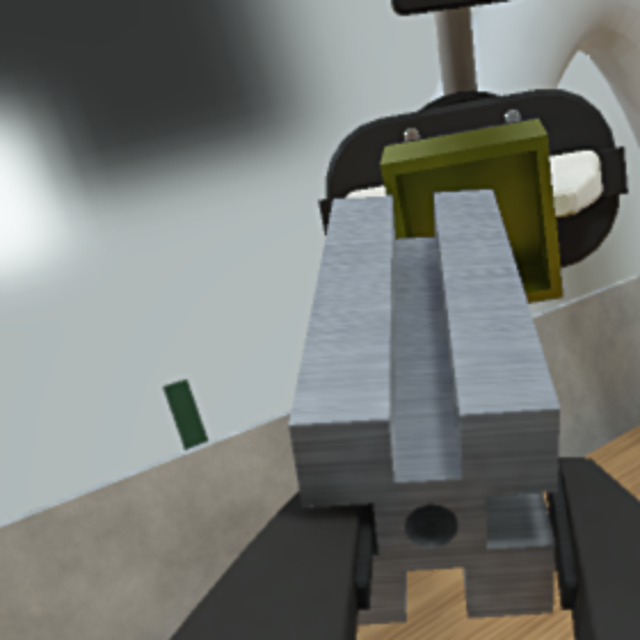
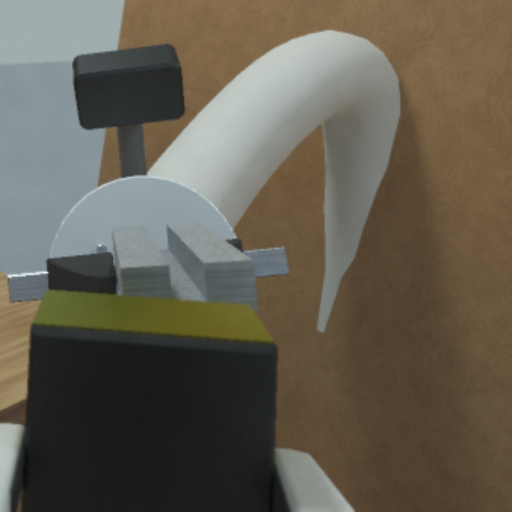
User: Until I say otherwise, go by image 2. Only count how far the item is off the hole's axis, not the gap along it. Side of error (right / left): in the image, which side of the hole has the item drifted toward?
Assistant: Right
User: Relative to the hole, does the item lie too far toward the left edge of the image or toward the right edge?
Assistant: It lies too far toward the right edge.
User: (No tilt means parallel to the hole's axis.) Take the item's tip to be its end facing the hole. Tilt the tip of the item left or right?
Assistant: Left
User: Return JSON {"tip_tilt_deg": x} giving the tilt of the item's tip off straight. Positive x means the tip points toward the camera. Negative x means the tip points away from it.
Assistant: {"tip_tilt_deg": 2.6}
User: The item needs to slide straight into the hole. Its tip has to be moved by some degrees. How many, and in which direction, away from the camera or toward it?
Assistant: 2.6 degrees, away from the camera.
